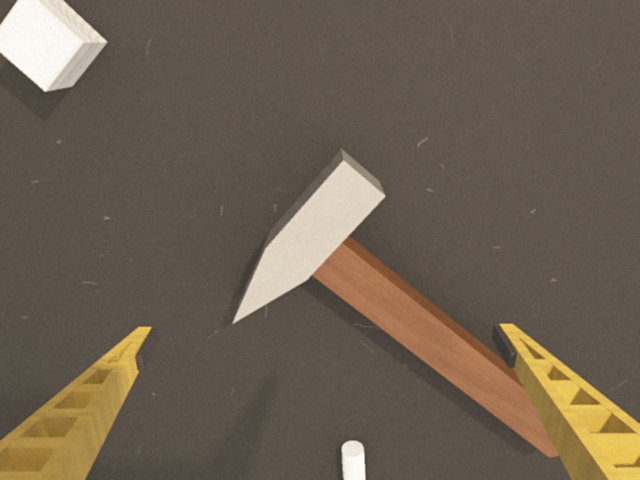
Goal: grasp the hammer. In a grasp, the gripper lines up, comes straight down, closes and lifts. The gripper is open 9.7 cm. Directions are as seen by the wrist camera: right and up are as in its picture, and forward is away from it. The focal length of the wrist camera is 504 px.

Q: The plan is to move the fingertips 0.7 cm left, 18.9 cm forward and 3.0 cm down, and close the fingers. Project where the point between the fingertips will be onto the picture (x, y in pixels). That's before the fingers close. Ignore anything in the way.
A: (312, 324)

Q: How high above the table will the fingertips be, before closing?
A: 0.8 cm

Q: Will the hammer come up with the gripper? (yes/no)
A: no

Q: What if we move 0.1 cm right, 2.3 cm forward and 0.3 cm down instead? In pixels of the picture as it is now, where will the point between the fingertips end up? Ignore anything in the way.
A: (326, 330)

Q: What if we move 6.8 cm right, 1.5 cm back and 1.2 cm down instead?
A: (585, 390)

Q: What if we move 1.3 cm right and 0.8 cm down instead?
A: (368, 361)

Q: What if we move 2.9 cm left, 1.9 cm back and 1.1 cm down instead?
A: (209, 388)
